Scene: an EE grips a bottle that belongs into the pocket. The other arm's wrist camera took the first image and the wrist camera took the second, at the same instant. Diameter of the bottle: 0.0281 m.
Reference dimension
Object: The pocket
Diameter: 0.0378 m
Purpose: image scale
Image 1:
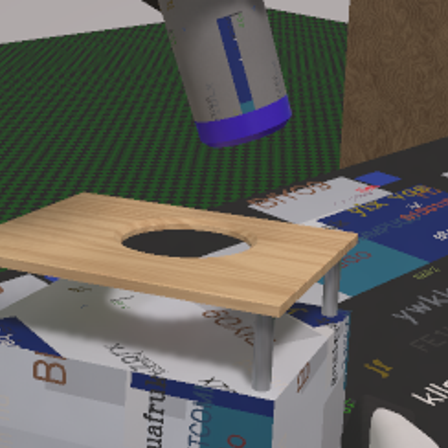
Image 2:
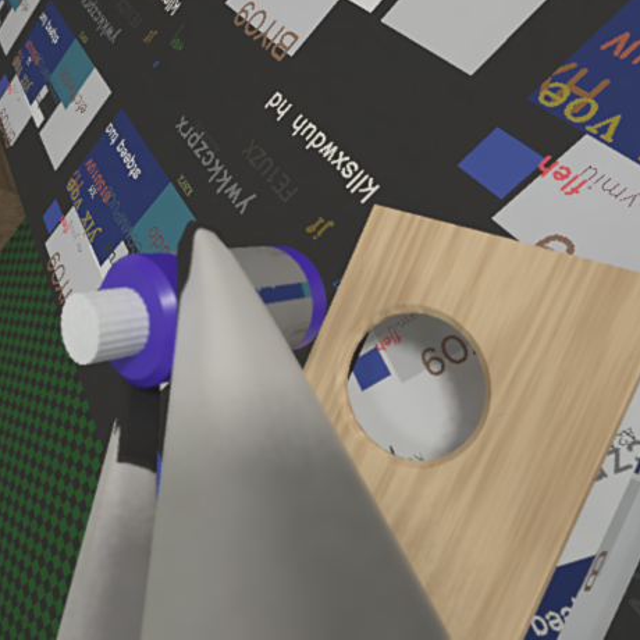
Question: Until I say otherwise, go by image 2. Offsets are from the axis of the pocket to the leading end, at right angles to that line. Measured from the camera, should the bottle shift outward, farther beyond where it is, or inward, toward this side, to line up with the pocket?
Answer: Inward

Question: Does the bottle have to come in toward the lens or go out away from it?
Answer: in

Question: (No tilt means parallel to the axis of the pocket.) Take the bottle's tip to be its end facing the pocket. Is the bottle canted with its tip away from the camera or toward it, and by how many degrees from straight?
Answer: Tip away from the camera, 6°

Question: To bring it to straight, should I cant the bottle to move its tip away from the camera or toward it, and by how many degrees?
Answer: Tip toward the camera, 6°

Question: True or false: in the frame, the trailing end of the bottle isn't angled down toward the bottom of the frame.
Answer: False

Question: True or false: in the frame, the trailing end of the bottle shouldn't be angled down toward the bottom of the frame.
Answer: True
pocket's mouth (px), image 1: (186, 236)
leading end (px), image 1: (247, 133)
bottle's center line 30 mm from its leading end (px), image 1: (218, 27)
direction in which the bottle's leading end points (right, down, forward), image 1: [0.26, 0.83, 0.49]
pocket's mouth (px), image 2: (405, 381)
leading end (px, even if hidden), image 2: (285, 296)
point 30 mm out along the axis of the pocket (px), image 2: (338, 363)
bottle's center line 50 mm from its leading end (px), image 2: (142, 318)
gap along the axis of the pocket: 26 mm
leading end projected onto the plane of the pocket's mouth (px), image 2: (340, 316)
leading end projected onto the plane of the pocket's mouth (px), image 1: (244, 220)

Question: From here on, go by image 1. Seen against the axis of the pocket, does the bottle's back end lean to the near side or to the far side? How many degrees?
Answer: near side, 1 deg

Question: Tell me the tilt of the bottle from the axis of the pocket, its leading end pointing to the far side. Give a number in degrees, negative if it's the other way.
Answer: 1
